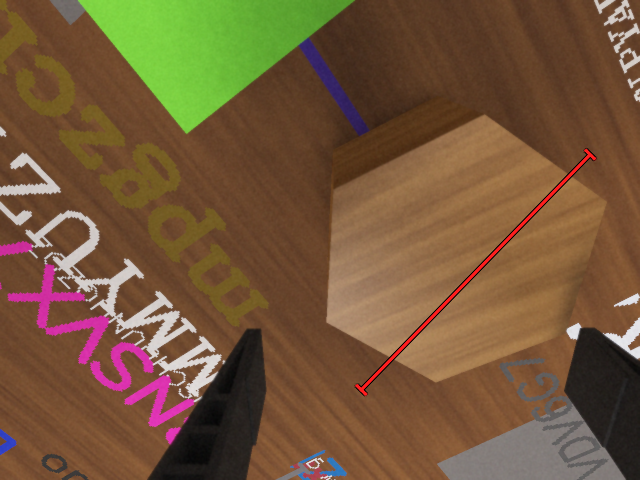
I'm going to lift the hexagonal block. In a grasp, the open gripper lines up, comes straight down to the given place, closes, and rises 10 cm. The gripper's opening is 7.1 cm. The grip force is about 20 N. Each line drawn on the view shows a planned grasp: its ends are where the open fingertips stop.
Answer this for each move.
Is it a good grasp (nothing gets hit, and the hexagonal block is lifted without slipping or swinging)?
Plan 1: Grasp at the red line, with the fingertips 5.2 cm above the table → No
